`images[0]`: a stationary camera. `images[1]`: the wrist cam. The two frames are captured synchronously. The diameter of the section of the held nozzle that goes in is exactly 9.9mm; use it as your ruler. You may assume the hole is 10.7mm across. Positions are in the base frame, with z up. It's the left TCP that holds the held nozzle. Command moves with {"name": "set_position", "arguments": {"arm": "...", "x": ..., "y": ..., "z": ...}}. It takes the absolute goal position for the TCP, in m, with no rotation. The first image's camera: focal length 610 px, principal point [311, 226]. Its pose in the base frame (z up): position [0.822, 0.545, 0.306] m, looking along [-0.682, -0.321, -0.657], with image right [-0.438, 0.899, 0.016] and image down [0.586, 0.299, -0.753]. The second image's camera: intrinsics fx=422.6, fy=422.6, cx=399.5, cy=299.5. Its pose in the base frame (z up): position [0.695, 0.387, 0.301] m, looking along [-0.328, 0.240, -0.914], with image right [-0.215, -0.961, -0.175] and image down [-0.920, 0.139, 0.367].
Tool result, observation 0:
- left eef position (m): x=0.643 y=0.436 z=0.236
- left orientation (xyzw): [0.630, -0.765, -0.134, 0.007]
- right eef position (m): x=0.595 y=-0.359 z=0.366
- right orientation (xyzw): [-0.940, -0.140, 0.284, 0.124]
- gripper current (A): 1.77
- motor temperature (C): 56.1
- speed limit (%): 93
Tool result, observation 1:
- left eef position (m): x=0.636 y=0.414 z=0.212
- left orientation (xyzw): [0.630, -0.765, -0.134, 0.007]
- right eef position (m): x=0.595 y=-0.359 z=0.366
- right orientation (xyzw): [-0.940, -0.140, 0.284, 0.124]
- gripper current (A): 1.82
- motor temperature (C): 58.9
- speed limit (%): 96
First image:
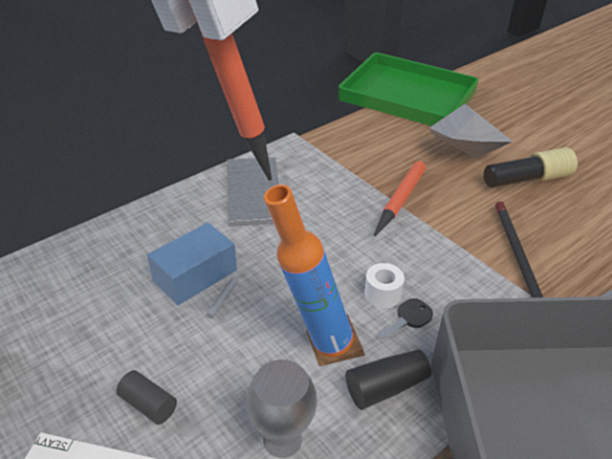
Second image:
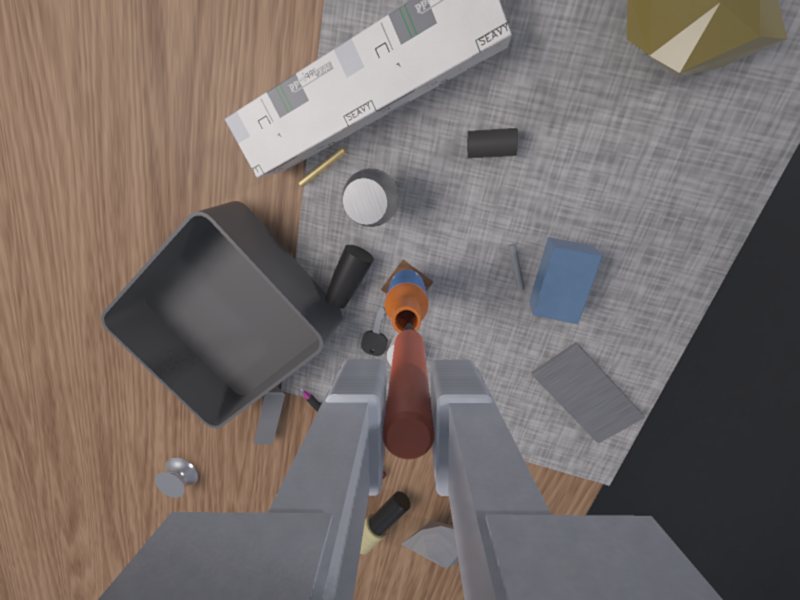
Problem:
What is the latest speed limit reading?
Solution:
96%
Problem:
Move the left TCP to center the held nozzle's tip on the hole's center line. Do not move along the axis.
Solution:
{"name": "set_position", "arguments": {"arm": "left", "x": 0.636, "y": 0.415, "z": 0.212}}
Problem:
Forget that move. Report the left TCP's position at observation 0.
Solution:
x=0.643 y=0.436 z=0.236
